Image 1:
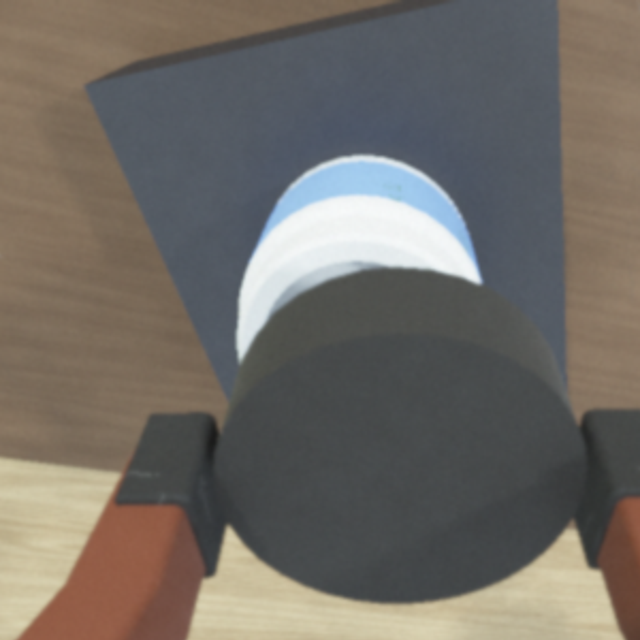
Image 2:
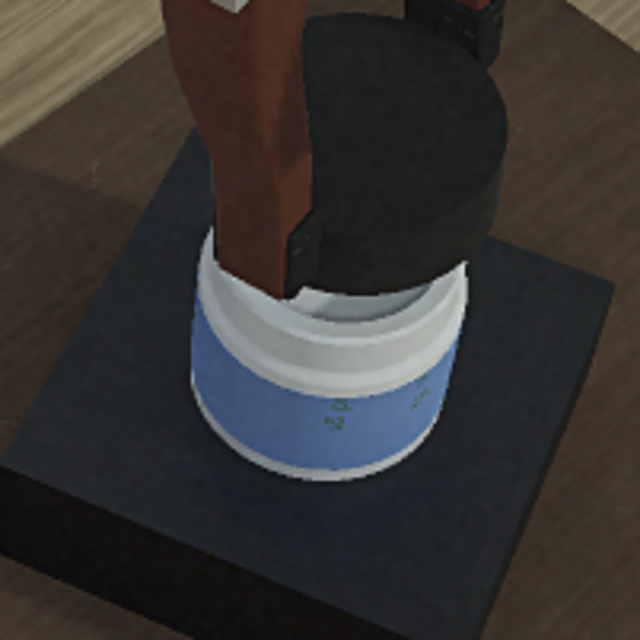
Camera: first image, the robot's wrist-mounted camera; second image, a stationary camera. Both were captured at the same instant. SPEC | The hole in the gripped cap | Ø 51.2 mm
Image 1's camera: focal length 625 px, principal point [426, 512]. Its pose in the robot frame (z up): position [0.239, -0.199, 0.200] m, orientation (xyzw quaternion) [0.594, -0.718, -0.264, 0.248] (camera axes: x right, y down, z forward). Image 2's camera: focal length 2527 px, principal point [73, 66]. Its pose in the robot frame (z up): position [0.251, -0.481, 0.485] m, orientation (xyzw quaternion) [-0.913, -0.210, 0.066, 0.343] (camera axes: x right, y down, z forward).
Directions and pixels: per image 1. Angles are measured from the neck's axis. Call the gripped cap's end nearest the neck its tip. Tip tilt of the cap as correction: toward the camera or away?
As correction, the tip should be tilted 4° away from the camera.

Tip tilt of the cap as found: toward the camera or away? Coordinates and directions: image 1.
As found, the tip is tilted 4° toward the camera.

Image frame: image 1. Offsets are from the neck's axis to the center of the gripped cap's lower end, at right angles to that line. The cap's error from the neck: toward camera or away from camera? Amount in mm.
Toward camera, 4.9 mm.

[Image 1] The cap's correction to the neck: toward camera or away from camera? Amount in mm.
Away from camera, 4.9 mm.

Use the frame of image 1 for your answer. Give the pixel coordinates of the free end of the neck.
[363, 362]

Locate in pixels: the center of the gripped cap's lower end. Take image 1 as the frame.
[400, 422]

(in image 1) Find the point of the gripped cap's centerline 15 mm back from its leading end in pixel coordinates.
[402, 484]

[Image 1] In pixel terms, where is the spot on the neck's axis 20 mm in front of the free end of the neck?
[359, 416]

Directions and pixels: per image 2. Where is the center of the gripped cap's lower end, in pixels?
[354, 182]

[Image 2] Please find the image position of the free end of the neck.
[339, 237]

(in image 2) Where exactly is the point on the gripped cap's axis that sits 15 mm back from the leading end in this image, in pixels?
[358, 129]

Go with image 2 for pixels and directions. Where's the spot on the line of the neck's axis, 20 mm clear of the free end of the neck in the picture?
[350, 174]

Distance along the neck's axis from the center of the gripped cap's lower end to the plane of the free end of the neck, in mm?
28.6 mm

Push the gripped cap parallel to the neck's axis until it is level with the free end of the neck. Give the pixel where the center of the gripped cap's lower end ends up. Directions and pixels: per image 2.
[338, 272]

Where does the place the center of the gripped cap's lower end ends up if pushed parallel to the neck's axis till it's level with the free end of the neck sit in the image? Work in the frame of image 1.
[399, 341]
